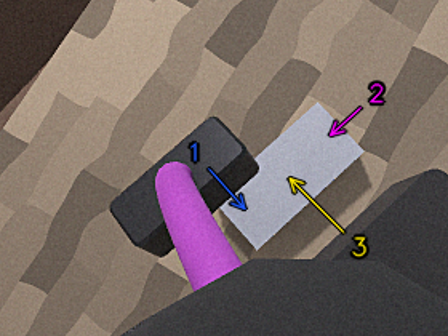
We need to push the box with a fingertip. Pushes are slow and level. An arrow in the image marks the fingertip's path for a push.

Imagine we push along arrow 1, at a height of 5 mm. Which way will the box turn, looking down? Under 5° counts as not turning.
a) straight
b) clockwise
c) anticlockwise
c
